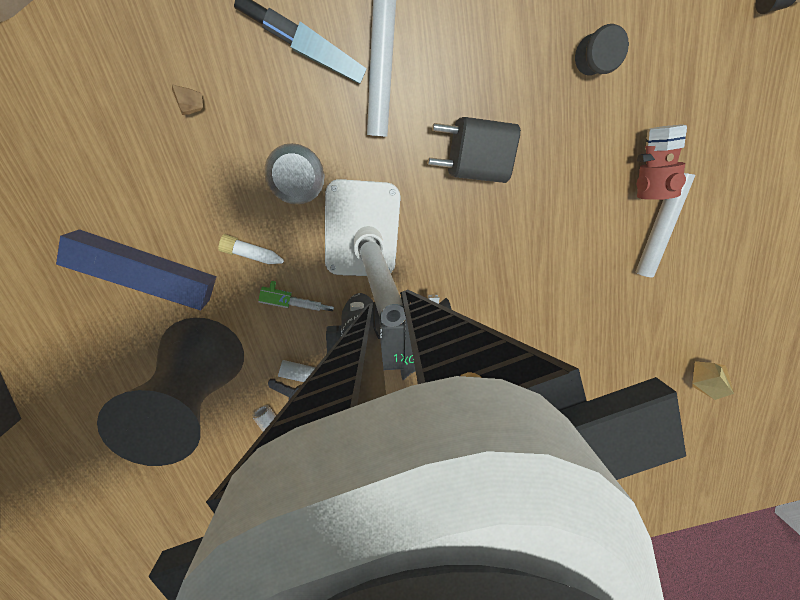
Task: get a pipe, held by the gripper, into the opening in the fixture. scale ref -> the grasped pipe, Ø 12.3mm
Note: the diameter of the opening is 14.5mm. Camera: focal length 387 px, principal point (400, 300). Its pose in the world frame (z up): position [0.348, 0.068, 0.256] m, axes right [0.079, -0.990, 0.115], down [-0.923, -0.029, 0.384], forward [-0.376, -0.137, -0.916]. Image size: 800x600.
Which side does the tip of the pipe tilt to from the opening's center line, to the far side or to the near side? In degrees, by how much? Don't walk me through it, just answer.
9 degrees to the near side
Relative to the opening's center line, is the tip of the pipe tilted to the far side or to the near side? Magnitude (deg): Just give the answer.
9 degrees to the near side
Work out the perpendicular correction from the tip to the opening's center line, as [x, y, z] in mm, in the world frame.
[0.5, 0.2, 0.0]
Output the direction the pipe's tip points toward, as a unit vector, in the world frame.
[0.14, 0.11, -0.98]
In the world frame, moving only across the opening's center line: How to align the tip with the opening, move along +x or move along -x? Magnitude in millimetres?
0.5 mm +x
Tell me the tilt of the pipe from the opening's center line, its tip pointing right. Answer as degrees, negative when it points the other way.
-4
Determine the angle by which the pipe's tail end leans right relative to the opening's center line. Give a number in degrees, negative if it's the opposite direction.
4
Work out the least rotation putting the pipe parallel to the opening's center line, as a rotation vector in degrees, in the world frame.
[-6, 8, 0]
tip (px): (370, 250)
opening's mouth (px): (369, 248)
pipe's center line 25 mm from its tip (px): (376, 269)
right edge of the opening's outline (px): (381, 247)
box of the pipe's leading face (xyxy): [360, 241, 380, 260]
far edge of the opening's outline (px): (371, 260)
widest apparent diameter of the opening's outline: 24 px
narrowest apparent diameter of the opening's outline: 23 px
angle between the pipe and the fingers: 15 degrees
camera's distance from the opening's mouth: 24.0 cm
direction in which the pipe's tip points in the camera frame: [-0.21, -0.51, 0.84]
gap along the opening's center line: 2.9 mm
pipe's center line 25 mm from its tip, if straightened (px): (372, 263)
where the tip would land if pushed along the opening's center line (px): (370, 249)
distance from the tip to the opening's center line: 0.5 mm
